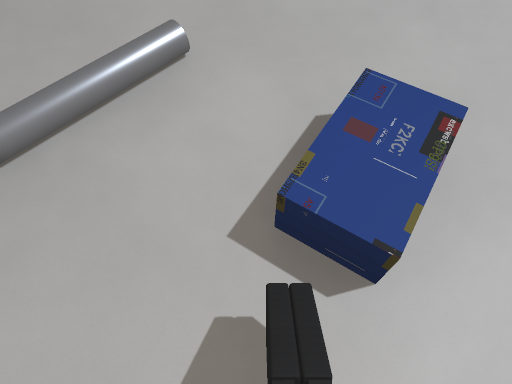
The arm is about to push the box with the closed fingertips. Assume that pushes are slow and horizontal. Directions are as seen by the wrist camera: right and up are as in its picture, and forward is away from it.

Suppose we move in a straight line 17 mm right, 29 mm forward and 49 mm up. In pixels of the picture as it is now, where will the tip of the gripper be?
(321, 169)

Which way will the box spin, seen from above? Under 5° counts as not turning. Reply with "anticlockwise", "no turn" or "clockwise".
clockwise
